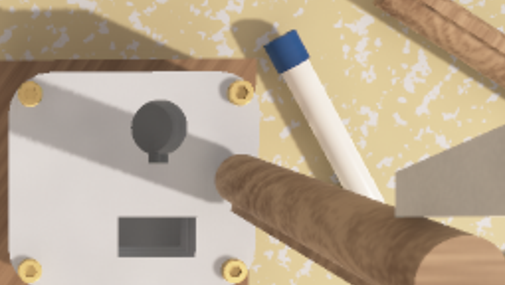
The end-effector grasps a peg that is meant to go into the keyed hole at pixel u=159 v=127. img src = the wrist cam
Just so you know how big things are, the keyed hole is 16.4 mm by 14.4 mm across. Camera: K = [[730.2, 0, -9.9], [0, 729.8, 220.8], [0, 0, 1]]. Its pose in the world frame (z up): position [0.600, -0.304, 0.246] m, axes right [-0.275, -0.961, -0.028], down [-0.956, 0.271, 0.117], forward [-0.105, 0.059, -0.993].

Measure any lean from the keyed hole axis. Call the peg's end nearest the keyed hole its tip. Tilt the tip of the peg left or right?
Right

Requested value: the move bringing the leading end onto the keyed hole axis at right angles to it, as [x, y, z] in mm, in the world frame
[17.8, 15.4, 0.0]

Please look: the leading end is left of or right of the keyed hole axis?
Right

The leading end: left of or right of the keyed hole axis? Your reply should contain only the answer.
Right

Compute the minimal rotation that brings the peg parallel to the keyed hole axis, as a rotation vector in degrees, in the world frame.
[0, 6, 0]

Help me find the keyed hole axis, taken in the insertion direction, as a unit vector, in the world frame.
[0.00, 0.00, -1.00]

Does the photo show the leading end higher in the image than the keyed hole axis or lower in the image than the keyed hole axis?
Lower

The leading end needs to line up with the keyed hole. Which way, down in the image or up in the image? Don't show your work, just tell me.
Up

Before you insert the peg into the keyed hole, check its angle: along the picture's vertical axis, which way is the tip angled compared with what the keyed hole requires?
Up

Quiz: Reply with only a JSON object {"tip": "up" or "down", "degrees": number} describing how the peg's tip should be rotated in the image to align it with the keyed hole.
{"tip": "down", "degrees": 6}

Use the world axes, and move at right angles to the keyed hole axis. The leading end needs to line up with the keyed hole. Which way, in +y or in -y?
+y

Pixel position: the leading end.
(239, 178)

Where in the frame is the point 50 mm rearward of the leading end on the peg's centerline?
(332, 221)

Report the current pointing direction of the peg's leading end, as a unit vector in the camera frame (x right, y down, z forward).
[-0.01, -0.21, 0.98]

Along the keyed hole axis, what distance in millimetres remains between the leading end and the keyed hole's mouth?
Can't tell exactly from nearly end-on: roughly 0 to 20 mm. A side view would help.

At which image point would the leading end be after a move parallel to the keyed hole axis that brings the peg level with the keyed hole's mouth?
(234, 177)

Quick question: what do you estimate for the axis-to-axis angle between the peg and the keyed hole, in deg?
6°
